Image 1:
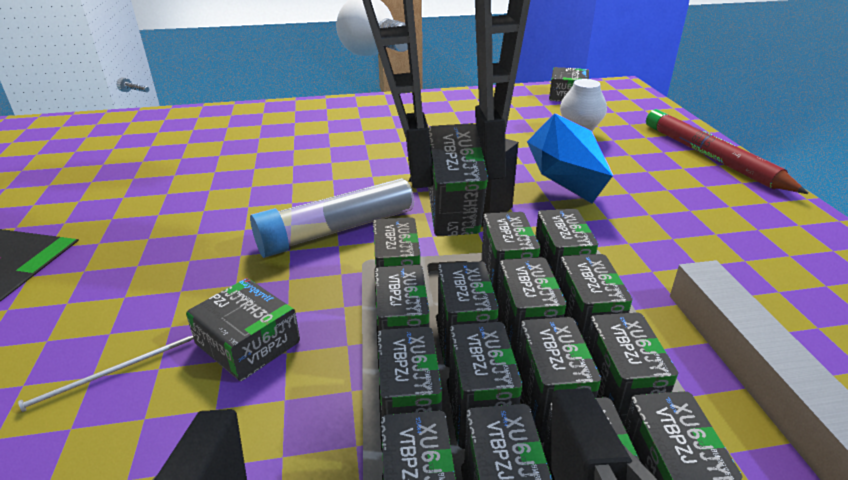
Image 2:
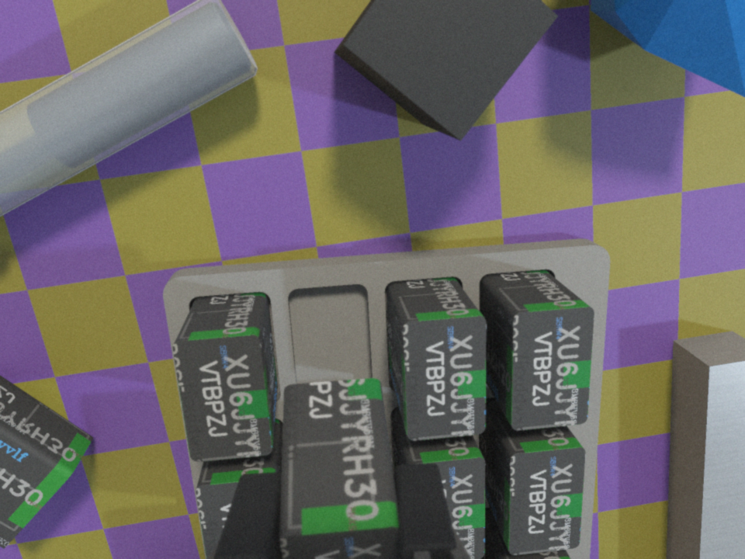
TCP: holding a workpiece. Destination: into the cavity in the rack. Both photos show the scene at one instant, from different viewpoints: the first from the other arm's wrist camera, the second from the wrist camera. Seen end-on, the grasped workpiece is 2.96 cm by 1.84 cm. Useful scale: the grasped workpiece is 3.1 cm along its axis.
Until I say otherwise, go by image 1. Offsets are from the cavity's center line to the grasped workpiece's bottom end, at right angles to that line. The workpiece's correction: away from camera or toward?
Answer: Away from the camera.
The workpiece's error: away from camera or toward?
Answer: Toward the camera.
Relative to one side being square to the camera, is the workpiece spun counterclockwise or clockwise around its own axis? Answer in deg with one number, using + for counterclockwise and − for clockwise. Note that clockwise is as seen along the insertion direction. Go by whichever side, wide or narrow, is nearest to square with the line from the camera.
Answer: 10
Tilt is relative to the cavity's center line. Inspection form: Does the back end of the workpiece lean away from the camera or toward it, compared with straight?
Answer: The back end leans 20° toward the camera.
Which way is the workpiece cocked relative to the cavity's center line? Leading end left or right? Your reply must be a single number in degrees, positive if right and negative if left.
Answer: -2
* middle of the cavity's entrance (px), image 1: (452, 282)
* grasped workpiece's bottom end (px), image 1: (453, 206)
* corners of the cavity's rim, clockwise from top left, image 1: (426, 262), (469, 260), (480, 303), (433, 306)
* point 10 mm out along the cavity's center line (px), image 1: (452, 264)
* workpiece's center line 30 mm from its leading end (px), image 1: (456, 153)
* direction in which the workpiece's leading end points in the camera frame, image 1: [0.00, 0.59, 0.81]
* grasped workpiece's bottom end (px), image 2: (336, 431)
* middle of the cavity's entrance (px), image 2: (331, 343)
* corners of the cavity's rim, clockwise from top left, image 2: (286, 289), (367, 283), (373, 394), (297, 401)
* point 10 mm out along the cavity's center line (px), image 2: (333, 359)
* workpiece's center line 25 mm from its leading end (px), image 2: (342, 547)
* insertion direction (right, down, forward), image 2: [-0.10, -0.31, 0.94]
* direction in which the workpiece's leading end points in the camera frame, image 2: [-0.09, -0.62, 0.78]
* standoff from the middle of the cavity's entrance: 40.5 mm
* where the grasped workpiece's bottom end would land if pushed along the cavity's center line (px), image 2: (329, 350)
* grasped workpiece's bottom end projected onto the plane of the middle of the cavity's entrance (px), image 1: (451, 284)
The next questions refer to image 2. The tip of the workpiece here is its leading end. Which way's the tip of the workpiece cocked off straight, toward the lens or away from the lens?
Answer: Toward
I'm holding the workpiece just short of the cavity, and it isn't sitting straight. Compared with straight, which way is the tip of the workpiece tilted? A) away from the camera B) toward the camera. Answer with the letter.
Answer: B
